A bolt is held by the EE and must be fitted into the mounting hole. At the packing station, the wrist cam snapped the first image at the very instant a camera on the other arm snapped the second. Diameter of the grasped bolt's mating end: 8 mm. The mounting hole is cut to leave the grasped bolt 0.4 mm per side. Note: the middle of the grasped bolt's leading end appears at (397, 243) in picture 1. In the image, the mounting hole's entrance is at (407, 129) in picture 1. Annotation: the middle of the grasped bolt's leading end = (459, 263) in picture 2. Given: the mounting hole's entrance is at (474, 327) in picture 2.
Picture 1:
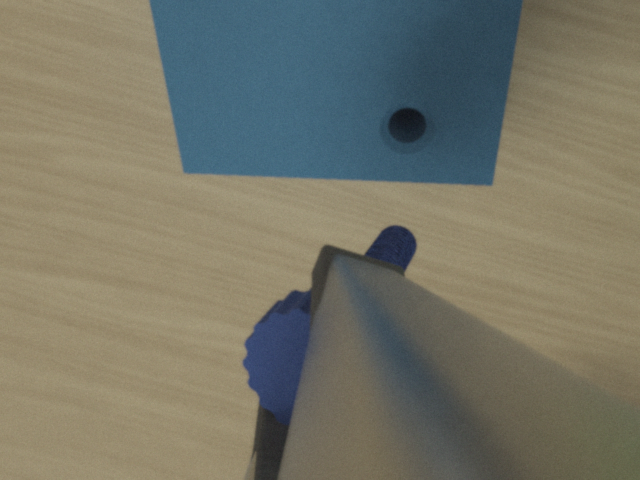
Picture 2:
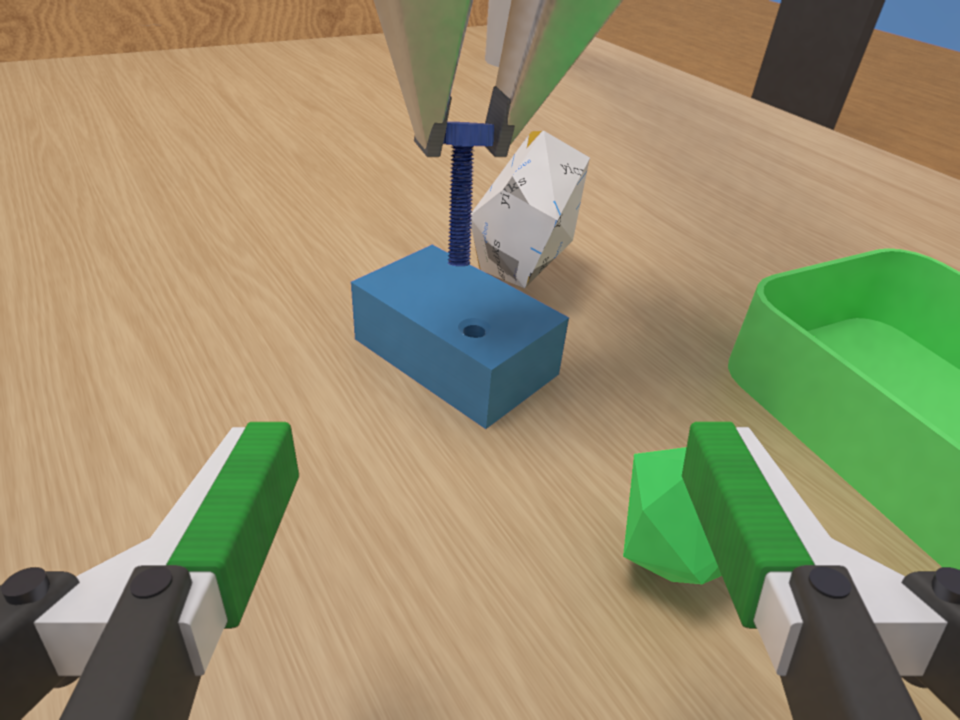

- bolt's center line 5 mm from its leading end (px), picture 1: (390, 253)
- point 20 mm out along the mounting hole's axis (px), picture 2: (477, 282)
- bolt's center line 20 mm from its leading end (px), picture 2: (460, 204)
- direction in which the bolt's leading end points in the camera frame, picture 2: [-0.05, 0.93, 0.36]
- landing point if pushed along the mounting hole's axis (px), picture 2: (455, 337)
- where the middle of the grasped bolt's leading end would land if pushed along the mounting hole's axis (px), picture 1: (401, 166)
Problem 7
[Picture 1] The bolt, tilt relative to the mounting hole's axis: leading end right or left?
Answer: right
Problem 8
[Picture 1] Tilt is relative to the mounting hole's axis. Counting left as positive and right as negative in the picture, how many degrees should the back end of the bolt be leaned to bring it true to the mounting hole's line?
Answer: -12°
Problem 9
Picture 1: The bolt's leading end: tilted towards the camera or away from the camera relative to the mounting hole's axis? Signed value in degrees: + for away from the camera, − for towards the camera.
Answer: 13
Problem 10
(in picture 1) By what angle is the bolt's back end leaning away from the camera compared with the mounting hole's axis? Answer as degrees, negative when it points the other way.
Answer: -13
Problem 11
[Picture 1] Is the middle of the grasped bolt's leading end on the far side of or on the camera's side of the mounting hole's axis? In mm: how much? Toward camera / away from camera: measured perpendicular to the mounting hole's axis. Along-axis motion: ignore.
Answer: 10 mm to the far side
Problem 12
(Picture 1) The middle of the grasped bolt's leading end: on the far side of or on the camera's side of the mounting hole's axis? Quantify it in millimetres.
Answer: 10 mm to the far side
